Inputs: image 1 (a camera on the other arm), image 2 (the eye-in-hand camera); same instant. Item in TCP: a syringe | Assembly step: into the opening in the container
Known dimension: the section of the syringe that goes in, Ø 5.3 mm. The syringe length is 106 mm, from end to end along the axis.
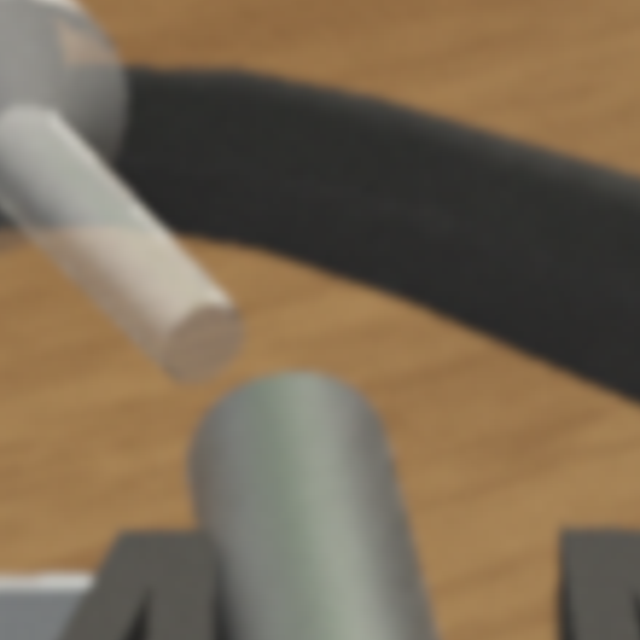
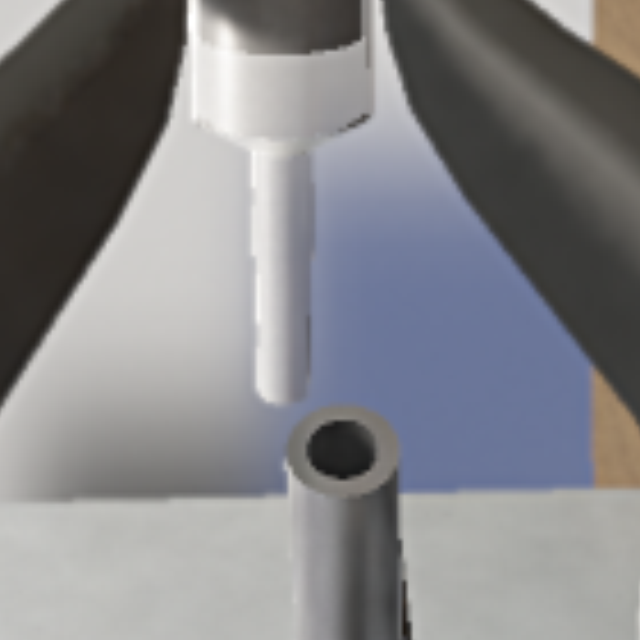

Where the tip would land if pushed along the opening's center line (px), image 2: (285, 417)

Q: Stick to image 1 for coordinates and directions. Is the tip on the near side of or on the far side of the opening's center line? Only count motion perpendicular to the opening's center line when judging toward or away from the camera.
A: Near side

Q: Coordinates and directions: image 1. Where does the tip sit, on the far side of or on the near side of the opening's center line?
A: Near side
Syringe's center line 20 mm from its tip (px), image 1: (26, 160)
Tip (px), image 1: (203, 343)
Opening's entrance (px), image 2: (342, 449)
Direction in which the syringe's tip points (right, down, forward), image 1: [0.46, 0.33, -0.82]
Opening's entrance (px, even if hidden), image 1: (287, 458)
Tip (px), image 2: (284, 392)
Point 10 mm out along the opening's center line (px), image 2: (339, 357)
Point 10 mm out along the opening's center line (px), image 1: (262, 337)
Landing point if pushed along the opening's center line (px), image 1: (210, 377)

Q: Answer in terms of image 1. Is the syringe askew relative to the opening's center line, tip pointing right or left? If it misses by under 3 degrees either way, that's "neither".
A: Right

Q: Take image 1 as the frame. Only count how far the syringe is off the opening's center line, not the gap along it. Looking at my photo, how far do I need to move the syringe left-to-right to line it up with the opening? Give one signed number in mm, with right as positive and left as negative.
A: +2.8 mm

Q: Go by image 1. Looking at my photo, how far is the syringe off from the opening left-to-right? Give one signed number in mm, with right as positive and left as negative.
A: -2.8 mm

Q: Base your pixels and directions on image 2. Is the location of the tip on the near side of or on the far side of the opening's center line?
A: Far side

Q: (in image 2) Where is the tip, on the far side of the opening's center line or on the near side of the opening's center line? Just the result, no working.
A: Far side
